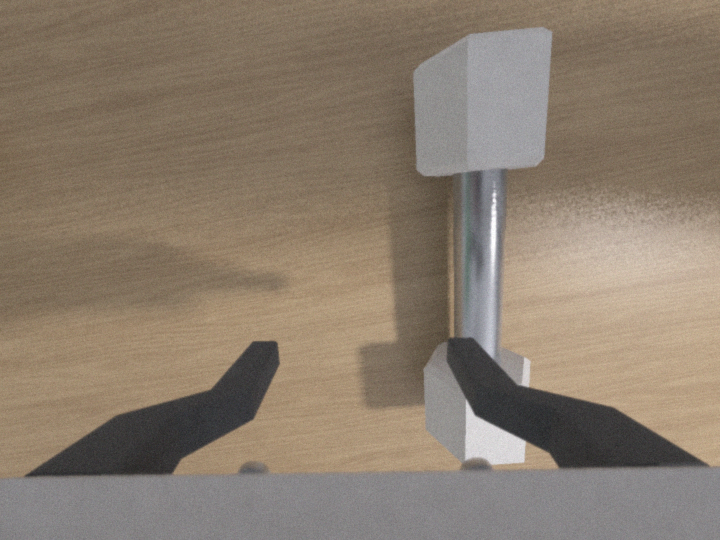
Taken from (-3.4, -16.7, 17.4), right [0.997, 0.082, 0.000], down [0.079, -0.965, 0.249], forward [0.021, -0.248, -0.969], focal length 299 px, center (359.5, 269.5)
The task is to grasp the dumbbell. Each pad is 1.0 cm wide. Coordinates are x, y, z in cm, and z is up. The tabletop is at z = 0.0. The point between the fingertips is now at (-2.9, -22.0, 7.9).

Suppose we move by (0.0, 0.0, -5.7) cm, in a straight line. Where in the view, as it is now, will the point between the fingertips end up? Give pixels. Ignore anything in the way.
(361, 297)

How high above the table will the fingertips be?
2.2 cm

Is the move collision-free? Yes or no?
Yes

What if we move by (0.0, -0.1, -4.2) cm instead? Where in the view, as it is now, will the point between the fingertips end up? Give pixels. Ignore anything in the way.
(361, 309)

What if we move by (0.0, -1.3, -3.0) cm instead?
(359, 343)

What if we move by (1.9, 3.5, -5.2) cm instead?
(405, 235)

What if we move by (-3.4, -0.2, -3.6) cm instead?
(289, 310)

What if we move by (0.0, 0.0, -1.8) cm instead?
(363, 329)

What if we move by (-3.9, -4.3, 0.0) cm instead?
(251, 444)
